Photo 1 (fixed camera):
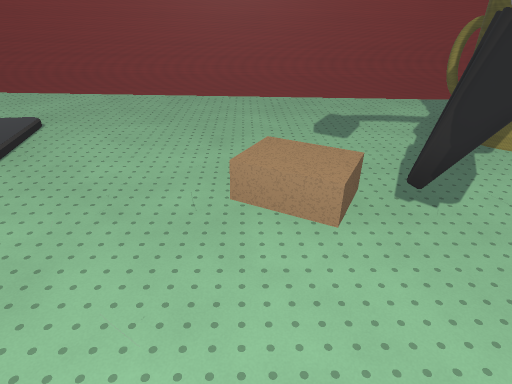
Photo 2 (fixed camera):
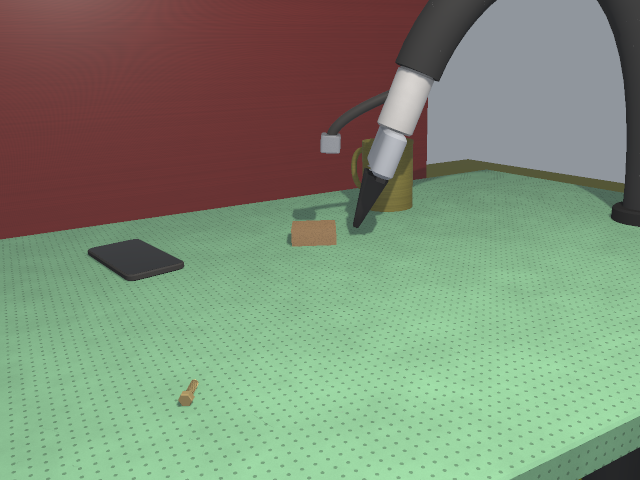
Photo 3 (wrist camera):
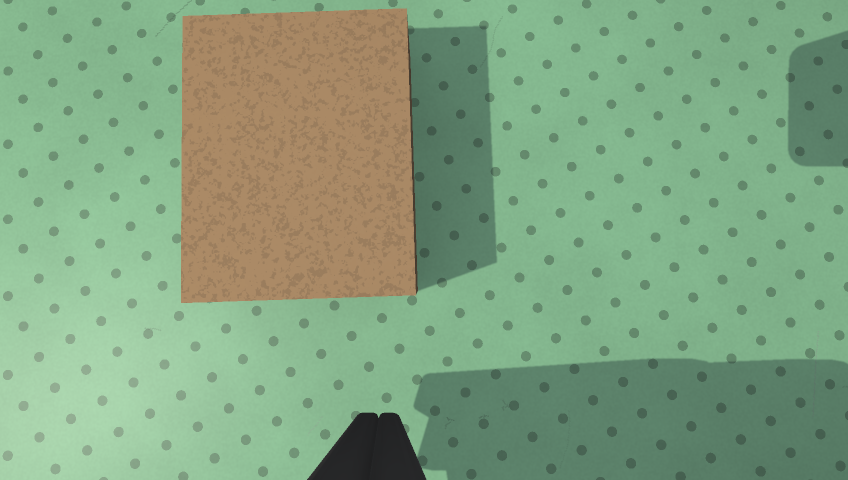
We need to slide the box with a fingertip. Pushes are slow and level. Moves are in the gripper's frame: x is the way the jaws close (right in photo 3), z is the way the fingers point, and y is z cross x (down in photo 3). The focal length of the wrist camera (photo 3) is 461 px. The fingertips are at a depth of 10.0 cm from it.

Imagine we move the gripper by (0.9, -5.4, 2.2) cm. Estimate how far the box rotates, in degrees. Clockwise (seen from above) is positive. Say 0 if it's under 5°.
-36

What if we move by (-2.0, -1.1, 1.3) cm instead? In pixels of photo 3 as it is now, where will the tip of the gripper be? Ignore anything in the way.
(300, 347)
